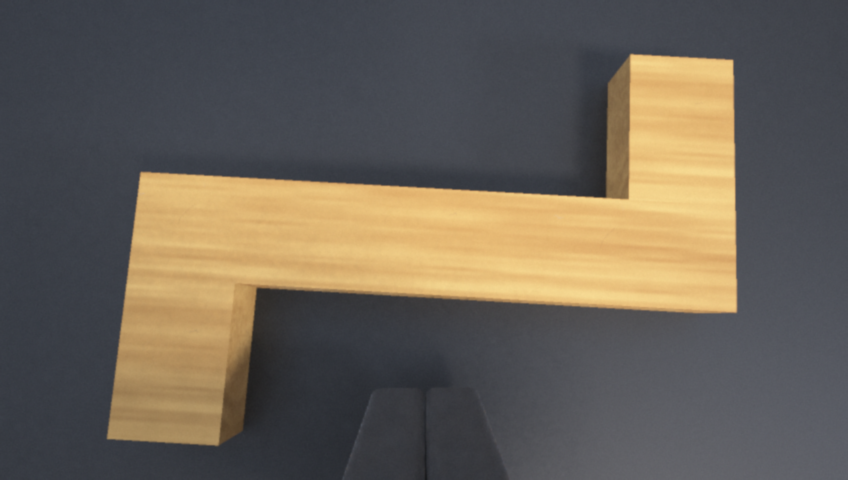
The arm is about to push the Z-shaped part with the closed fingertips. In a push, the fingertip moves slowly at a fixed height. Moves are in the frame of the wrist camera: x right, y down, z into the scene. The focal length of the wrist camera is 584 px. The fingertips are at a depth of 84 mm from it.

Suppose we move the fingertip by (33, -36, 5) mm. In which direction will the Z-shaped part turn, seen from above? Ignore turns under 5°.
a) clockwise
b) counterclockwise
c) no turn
b
